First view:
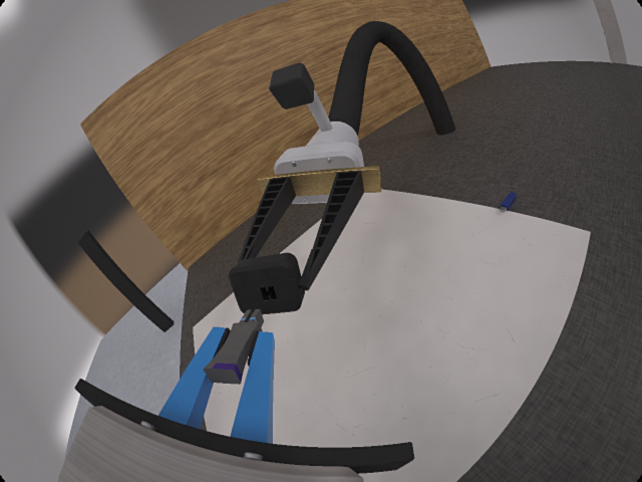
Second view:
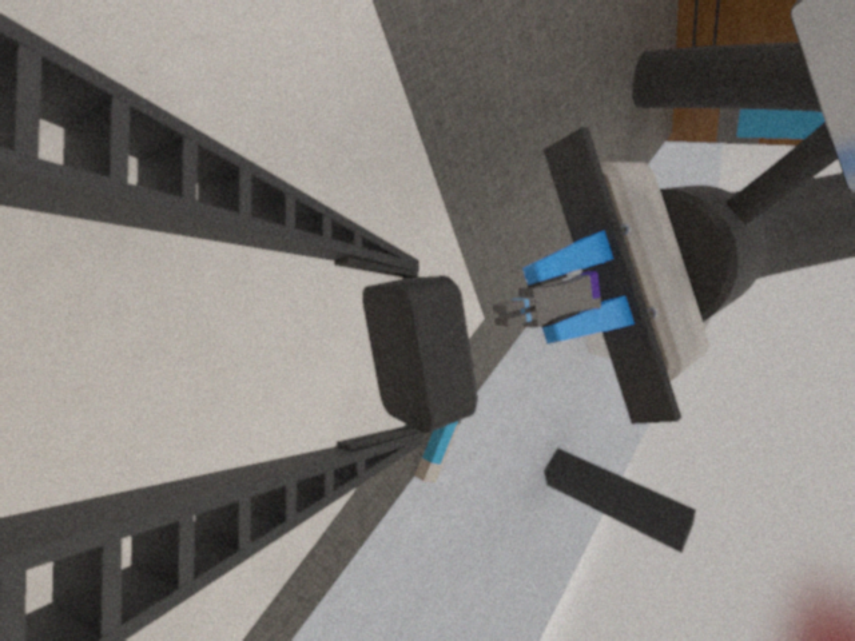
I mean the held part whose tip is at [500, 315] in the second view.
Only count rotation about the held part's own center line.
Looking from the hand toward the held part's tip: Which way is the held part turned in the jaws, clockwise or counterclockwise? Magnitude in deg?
Counterclockwise, 12°
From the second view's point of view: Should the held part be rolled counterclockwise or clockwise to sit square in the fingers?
Counterclockwise
